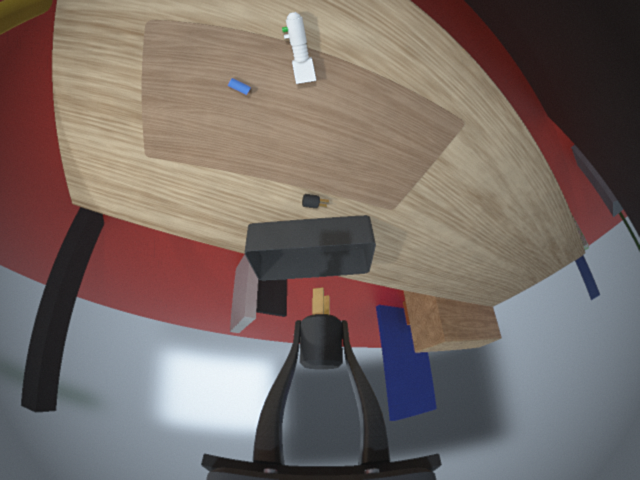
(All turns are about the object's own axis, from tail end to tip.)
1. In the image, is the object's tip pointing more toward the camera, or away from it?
away
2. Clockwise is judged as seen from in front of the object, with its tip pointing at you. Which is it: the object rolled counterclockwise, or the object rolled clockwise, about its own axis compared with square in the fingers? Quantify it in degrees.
17° clockwise
